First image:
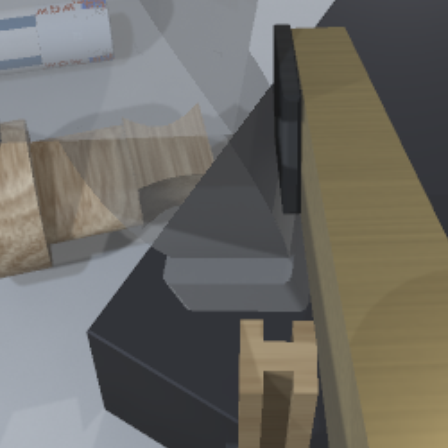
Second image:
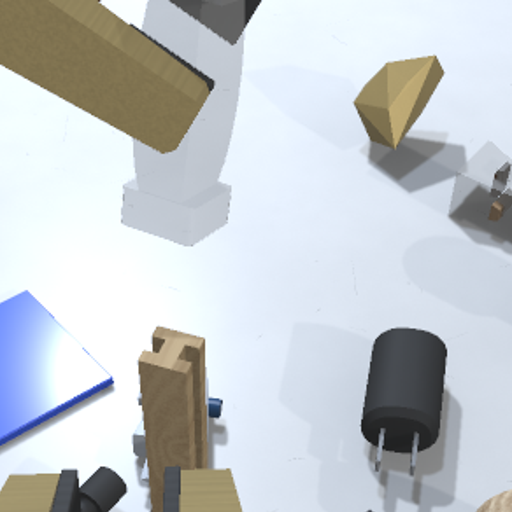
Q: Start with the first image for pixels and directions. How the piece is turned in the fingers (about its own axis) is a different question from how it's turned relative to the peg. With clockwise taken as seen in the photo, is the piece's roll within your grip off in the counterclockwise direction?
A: No
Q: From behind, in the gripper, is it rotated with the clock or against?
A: with
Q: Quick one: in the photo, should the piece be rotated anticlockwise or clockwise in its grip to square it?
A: It should be rotated anticlockwise in its grip.
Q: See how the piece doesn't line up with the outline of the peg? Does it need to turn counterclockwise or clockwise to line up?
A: counterclockwise
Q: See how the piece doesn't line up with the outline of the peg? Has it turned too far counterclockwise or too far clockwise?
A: clockwise
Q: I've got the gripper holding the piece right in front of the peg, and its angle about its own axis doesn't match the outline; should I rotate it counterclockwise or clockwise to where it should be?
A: Rotate it 8° counterclockwise.
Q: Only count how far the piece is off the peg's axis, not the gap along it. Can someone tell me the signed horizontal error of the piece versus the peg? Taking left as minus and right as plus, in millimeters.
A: -4 mm
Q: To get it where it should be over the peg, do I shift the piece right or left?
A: right
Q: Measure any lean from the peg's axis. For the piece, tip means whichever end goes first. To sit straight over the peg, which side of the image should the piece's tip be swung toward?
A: Left
